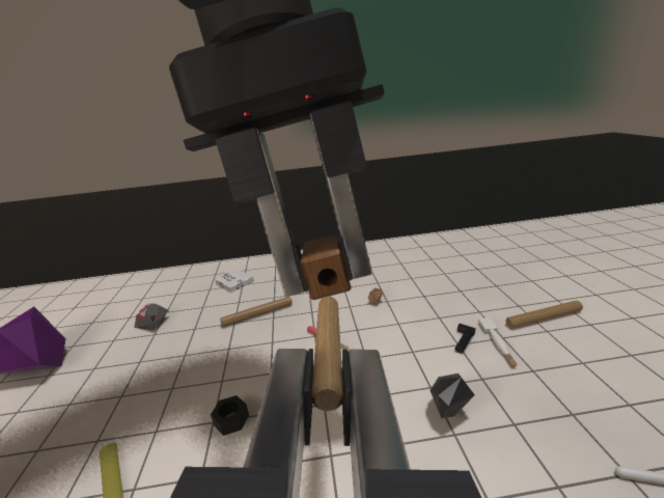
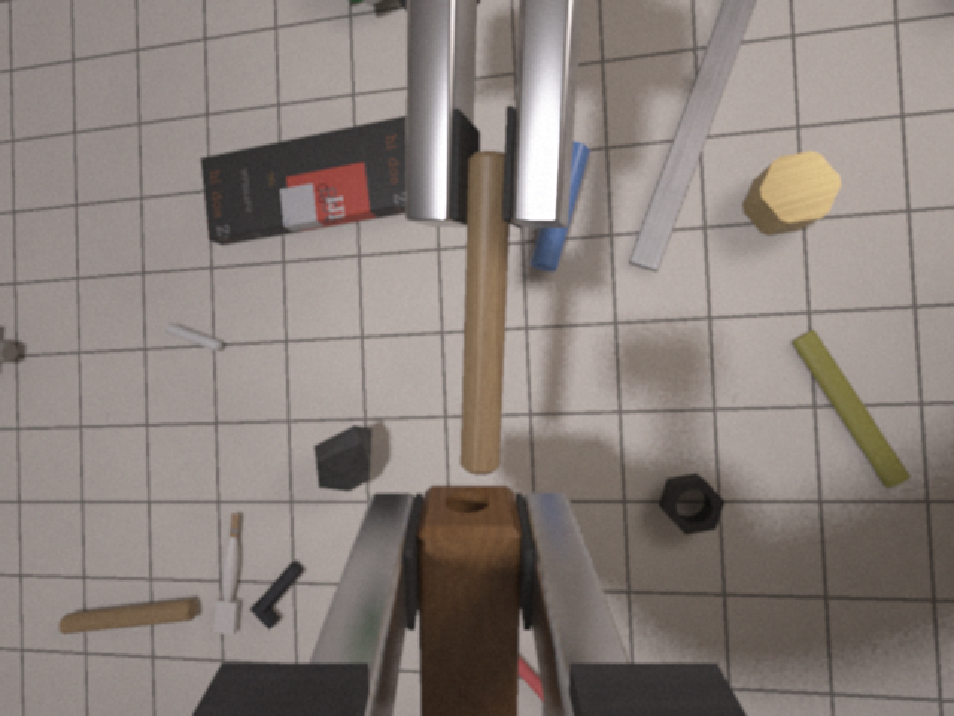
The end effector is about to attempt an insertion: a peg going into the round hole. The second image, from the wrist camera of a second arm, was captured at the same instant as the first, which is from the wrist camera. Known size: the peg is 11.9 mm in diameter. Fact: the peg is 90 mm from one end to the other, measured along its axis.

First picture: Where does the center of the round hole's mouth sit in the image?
[327, 277]
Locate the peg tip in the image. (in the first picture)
[328, 304]
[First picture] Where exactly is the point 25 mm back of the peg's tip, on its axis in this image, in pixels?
[328, 322]
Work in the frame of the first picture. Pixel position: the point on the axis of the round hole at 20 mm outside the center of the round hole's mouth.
[328, 288]
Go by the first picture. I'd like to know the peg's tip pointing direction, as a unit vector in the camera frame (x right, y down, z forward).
[0.01, -0.23, 0.97]
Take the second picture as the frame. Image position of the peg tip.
[479, 469]
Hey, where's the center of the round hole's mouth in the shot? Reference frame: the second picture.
[467, 501]
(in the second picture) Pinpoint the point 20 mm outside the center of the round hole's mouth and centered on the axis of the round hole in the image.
[466, 431]
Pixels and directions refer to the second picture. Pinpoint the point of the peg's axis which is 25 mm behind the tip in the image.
[482, 388]
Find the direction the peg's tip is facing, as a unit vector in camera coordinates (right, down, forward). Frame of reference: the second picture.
[-0.03, 0.98, 0.18]
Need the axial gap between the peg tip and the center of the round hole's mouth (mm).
3
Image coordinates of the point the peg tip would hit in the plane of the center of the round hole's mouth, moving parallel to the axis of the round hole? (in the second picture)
[479, 477]
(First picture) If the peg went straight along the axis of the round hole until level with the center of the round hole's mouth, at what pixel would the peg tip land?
[328, 303]
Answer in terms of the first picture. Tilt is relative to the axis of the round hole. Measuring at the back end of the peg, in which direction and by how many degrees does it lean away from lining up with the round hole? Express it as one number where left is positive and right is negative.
+1.5°
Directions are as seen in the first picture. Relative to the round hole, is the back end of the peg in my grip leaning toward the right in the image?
No
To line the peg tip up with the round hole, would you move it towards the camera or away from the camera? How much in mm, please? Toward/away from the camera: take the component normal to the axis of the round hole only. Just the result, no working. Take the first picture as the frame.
16 mm towards
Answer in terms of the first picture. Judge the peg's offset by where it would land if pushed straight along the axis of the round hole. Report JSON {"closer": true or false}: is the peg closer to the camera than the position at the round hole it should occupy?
{"closer": false}
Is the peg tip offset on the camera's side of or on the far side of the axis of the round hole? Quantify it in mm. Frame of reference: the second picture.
16 mm to the far side
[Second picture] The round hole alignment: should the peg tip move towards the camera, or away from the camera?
Towards
